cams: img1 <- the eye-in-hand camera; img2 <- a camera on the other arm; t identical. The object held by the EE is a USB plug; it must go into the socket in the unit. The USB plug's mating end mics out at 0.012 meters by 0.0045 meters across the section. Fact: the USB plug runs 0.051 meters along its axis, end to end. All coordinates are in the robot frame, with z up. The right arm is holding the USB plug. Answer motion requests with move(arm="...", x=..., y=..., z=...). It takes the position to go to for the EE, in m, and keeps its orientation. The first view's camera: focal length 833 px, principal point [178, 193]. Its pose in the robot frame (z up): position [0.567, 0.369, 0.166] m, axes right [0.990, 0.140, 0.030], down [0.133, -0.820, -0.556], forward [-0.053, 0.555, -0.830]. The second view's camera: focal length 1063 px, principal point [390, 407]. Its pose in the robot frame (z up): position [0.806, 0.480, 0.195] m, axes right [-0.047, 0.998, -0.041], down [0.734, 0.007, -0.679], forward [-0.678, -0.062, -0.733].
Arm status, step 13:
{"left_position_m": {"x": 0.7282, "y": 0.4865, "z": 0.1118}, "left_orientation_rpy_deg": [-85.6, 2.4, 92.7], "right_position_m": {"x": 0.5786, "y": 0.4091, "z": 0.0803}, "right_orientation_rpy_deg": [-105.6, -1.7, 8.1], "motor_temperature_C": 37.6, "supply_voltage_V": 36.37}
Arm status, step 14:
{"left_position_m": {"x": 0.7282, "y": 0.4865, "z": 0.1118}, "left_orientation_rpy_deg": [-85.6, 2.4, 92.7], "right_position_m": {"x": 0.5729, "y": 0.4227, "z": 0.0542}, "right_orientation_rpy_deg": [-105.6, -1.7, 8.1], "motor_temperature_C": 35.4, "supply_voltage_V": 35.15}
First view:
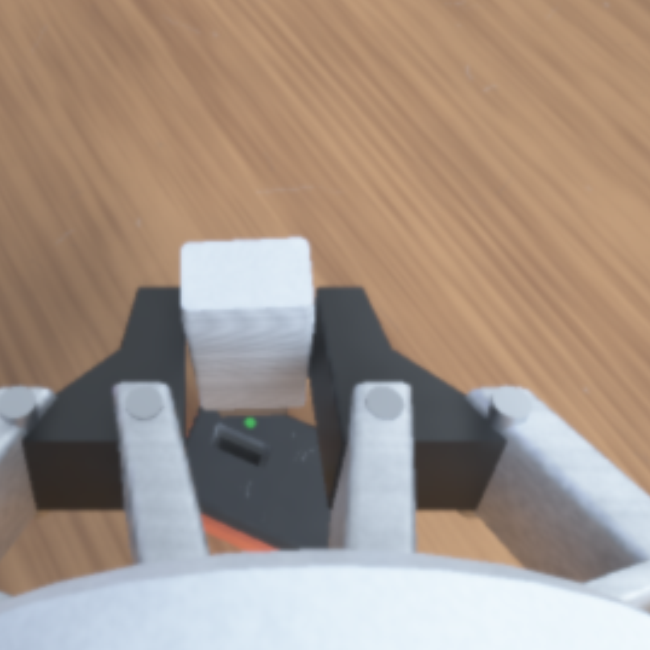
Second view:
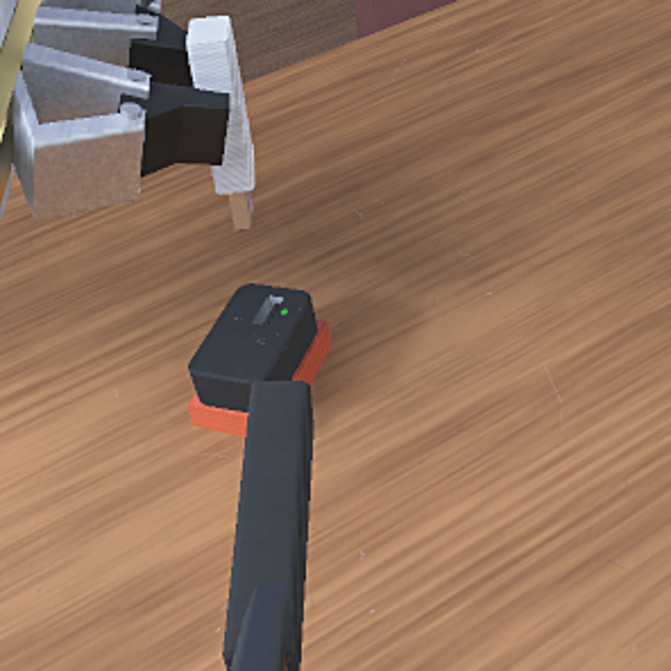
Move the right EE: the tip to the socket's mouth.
move(arm="right", x=0.5735, y=0.4252, z=0.0216)
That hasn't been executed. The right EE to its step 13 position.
move(arm="right", x=0.5786, y=0.4091, z=0.0803)
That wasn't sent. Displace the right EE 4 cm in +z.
move(arm="right", x=0.5729, y=0.4227, z=0.0942)
